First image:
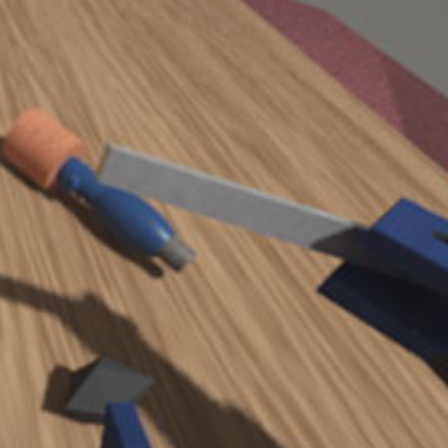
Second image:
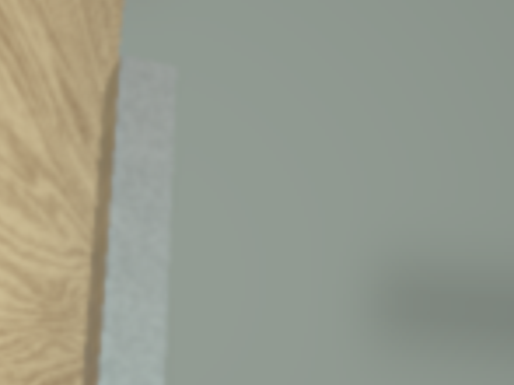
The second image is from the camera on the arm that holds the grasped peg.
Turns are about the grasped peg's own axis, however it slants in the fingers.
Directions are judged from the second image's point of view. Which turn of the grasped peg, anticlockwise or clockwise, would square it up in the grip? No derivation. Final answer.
anticlockwise
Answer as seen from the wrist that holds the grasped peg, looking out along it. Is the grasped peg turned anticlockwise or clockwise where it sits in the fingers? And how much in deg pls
clockwise, 17°
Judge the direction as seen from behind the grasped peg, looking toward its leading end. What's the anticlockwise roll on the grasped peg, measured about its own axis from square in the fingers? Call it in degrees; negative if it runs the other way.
-17
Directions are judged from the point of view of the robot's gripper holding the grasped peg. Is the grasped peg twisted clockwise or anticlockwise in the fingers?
clockwise
